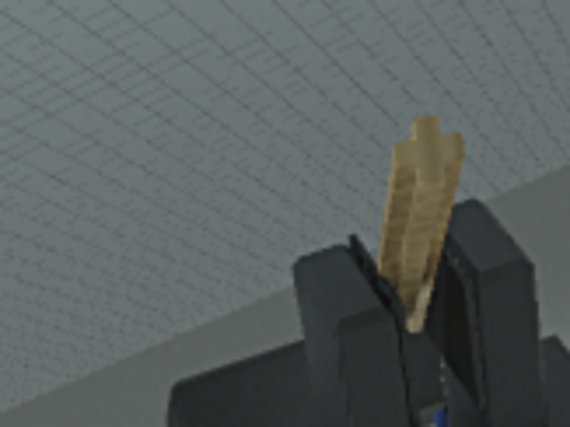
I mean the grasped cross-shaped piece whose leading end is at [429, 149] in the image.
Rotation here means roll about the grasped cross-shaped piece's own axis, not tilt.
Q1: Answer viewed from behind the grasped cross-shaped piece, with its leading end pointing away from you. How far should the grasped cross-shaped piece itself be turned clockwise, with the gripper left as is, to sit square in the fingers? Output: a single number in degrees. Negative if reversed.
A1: 12
